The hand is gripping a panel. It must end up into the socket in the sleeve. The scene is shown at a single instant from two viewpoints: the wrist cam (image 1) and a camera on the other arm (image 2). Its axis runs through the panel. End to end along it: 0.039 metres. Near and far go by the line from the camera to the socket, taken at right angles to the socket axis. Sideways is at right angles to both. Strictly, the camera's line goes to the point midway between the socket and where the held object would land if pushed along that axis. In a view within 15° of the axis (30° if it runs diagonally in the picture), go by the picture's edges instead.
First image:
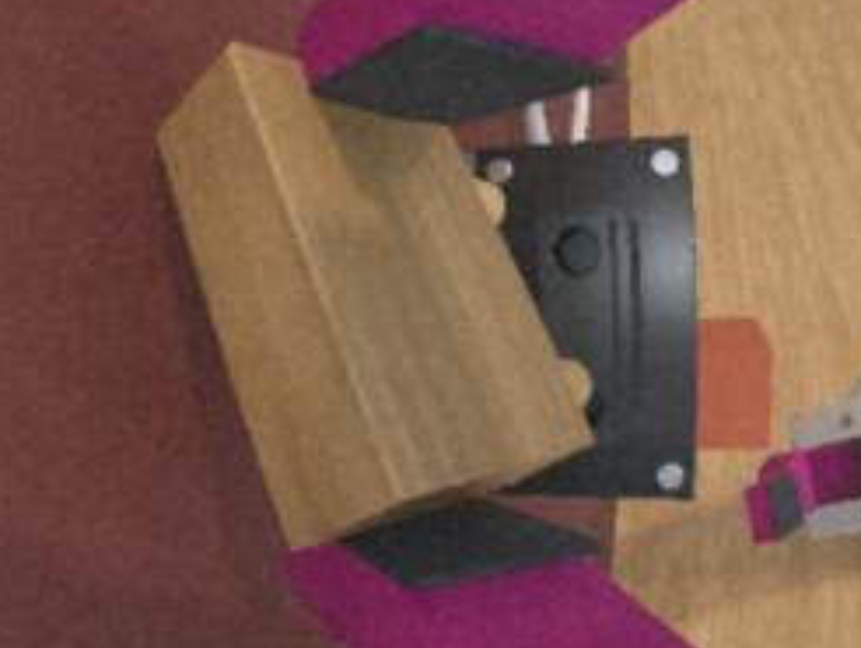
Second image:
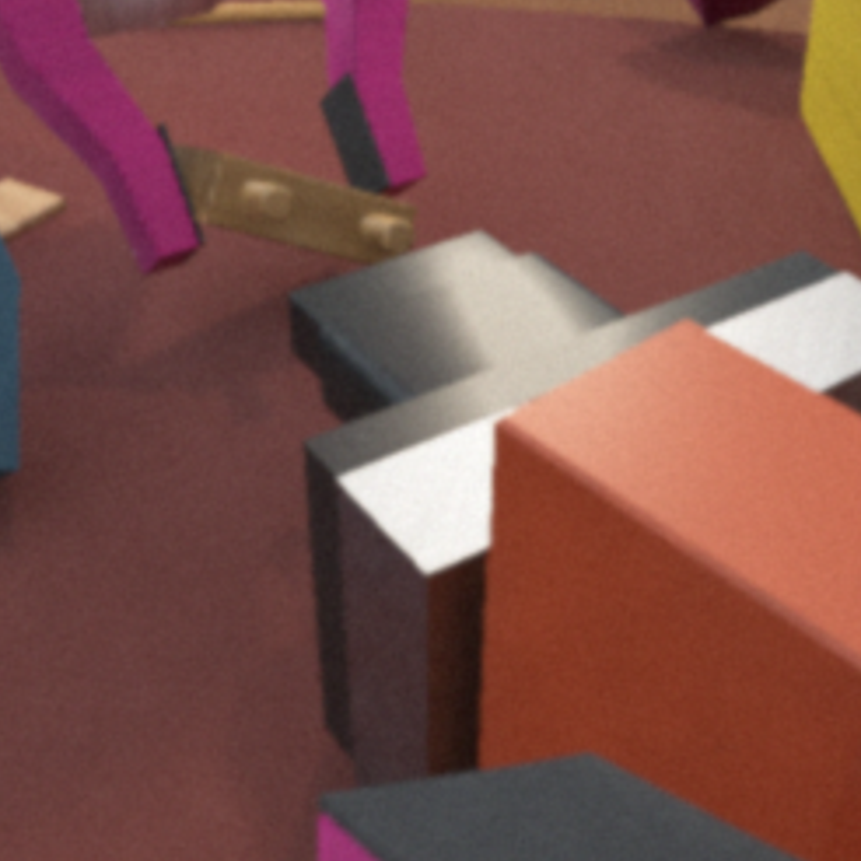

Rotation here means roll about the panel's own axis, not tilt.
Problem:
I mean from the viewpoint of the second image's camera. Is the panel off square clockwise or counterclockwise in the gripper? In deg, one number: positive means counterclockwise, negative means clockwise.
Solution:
-30.1
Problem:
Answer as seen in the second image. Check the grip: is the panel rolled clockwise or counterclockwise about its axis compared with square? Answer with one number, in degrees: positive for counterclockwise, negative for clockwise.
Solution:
-30.1
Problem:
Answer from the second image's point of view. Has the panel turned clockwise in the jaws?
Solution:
yes
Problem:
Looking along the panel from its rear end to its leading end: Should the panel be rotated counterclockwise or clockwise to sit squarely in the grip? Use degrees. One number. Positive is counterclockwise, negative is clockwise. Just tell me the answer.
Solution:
-30.1
